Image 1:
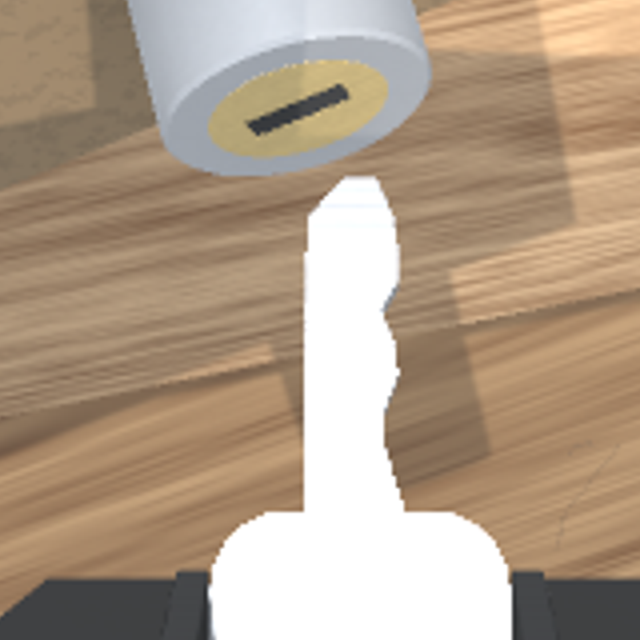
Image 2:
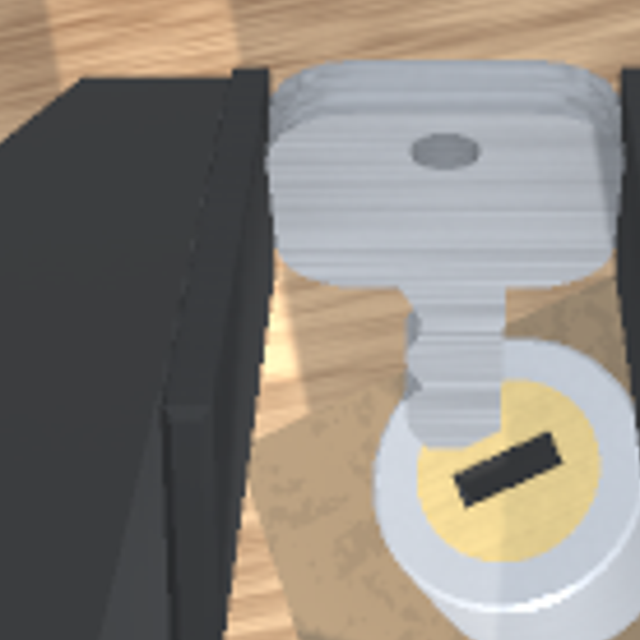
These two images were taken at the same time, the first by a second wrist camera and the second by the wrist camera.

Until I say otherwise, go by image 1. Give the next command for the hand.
Tilt the held key's tail end 15 degrees right and 4 degrees toward the camera, pivoting on its tip. Turn it 20 degrees counterclockwise, as seen from its tail end. Move the held key 3 mm left and 1 mm toward the camera. Then push it straight in.
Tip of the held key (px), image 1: [360, 184]
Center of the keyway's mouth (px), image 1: [298, 110]
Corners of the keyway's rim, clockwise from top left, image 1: [243, 122], [340, 83], [353, 97], [258, 136]
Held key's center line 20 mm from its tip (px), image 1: [360, 453]
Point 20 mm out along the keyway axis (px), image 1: [366, 358]
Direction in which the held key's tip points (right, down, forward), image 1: [0.00, -0.97, 0.26]
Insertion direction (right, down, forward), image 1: [-0.25, -0.91, 0.33]
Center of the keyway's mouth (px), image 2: [507, 469]
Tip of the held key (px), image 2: [445, 432]
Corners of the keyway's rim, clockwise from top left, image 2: [451, 474], [549, 429], [564, 464], [465, 509]
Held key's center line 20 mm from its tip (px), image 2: [445, 297]
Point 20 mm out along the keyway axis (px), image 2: [438, 370]
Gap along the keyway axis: 7 mm
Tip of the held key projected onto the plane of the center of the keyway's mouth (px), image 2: [467, 463]
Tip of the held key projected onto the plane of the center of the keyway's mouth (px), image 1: [337, 106]
